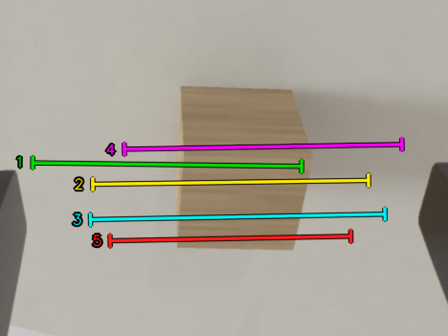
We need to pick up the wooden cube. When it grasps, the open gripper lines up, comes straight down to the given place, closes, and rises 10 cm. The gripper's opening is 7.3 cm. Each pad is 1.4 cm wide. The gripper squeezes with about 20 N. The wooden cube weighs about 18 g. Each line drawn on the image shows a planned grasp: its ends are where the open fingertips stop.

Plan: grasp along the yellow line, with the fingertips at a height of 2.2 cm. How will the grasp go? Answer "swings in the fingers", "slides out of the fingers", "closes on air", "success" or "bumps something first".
success
